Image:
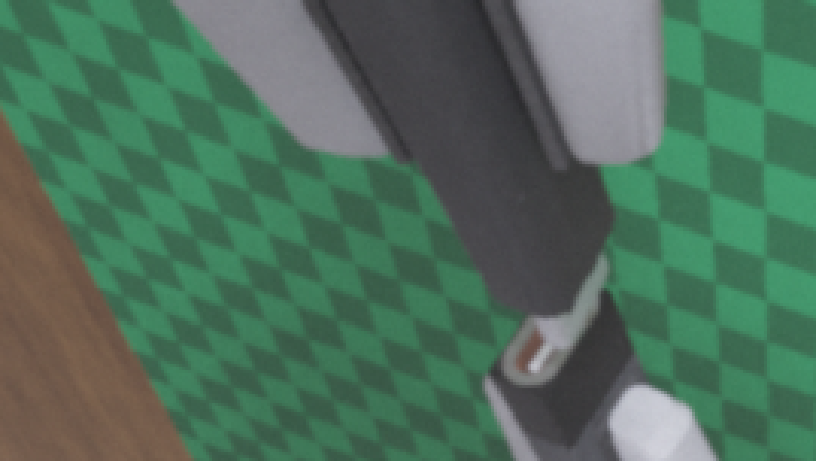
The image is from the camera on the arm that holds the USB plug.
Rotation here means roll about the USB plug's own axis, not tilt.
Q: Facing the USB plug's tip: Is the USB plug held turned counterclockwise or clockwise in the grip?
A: counterclockwise

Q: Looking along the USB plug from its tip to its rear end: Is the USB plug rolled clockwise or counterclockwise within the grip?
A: counterclockwise

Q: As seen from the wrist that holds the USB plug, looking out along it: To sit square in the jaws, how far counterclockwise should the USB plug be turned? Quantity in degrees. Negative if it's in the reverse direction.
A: 20

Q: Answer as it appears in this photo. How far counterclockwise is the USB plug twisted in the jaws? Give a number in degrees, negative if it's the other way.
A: -20
